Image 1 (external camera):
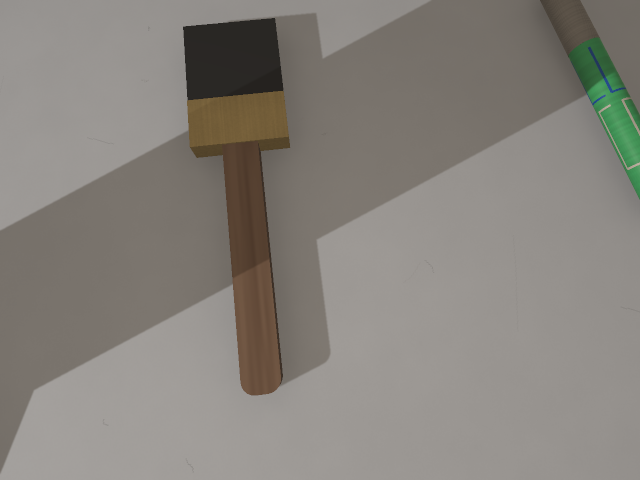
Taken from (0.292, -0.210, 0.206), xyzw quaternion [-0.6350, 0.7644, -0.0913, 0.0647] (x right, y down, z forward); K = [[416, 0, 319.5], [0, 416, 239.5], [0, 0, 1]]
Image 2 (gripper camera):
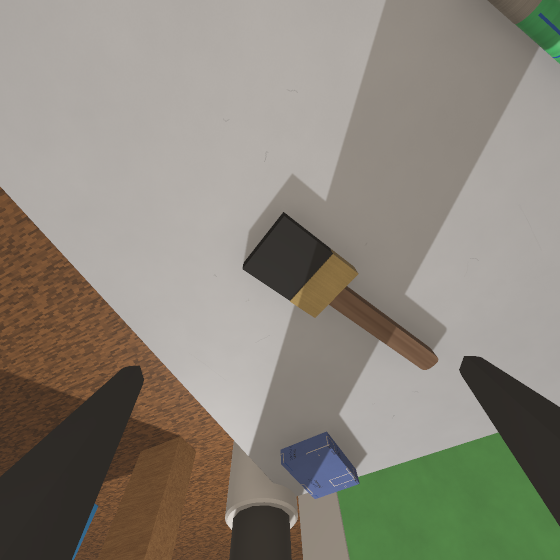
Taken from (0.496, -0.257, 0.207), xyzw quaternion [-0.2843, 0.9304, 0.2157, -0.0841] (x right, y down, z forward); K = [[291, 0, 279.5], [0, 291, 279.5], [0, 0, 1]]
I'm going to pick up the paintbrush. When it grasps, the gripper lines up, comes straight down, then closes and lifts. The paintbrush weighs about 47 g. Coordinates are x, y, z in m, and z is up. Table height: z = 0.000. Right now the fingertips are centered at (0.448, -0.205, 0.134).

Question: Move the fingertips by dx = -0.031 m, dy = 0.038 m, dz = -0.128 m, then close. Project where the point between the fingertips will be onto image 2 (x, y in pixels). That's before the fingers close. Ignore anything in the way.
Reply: (289, 299)

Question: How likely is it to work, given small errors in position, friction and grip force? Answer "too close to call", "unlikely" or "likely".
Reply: unlikely

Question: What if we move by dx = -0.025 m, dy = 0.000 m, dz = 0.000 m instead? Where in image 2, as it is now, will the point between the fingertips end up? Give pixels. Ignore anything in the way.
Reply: (359, 396)

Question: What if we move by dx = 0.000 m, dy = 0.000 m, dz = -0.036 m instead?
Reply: (295, 309)

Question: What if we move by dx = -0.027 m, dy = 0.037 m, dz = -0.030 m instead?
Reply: (297, 394)

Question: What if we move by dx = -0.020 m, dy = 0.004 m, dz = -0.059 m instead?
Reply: (316, 309)

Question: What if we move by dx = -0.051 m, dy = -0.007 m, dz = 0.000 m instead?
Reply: (423, 411)

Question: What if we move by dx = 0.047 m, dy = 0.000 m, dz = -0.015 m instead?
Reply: (186, 277)

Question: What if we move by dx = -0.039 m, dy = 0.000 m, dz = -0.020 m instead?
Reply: (371, 371)

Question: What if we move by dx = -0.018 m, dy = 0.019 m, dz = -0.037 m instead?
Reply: (302, 353)
